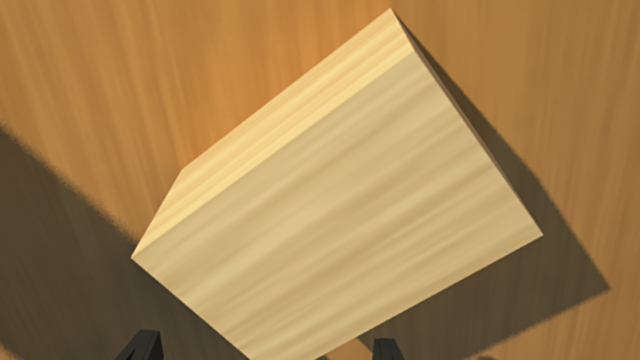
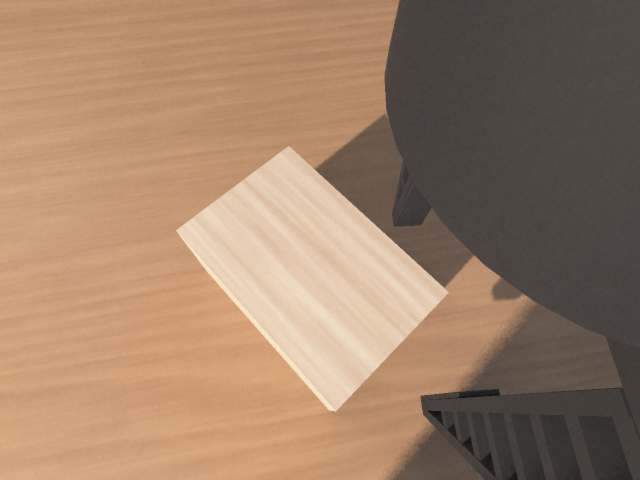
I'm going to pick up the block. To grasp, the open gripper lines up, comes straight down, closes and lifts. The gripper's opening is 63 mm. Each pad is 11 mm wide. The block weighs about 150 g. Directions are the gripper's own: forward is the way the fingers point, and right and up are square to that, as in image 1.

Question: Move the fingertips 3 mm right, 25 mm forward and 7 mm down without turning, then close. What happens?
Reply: It slips out as the fingers close.

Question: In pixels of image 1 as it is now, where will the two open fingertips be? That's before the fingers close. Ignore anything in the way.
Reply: (193, 304) and (373, 310)

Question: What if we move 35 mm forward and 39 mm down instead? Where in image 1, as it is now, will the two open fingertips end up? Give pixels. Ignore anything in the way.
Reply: (200, 348) and (359, 354)
